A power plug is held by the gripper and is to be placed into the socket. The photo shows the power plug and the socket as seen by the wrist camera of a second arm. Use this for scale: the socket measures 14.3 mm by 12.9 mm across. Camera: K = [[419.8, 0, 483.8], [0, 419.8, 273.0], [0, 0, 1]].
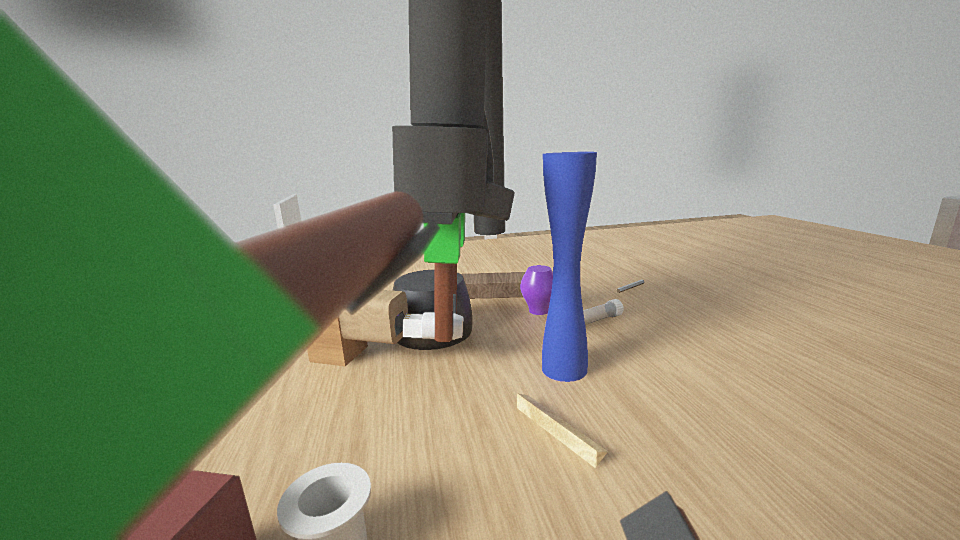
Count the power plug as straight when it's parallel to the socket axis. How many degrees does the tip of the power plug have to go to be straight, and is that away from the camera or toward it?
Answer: 15°, away from the camera
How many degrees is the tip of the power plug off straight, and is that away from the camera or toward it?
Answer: 15°, toward the camera
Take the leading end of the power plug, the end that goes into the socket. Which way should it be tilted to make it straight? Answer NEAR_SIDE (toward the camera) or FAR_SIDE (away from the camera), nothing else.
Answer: FAR_SIDE
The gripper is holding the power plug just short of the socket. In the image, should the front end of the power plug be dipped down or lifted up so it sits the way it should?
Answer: up
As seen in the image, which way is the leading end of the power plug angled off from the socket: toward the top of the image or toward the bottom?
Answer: bottom
